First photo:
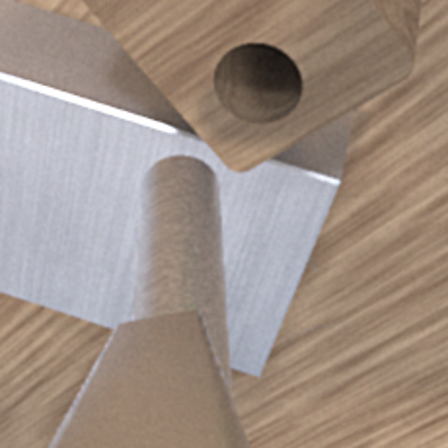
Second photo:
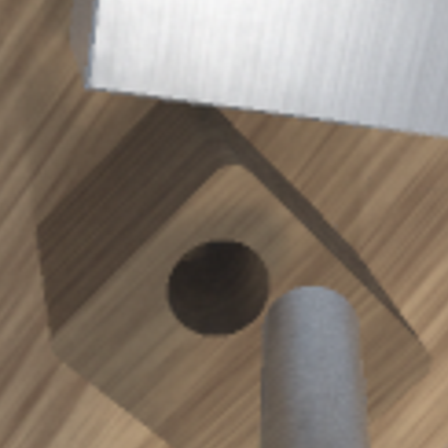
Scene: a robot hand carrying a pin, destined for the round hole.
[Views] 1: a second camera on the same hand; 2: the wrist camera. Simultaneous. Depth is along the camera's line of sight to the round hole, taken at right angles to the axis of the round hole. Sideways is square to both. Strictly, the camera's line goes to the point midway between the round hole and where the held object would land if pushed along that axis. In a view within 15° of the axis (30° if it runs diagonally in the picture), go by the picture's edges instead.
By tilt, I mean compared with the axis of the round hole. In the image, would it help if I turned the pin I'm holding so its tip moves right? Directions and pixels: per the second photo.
No
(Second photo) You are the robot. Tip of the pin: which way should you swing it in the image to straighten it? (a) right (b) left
b
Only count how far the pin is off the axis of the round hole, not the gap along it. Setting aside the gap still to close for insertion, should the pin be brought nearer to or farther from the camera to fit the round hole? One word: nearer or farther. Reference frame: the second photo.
farther
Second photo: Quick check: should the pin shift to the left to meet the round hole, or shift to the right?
It should shift to the left.
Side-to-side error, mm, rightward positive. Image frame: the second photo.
9.0 mm
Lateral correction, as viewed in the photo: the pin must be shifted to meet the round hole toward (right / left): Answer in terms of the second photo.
Left
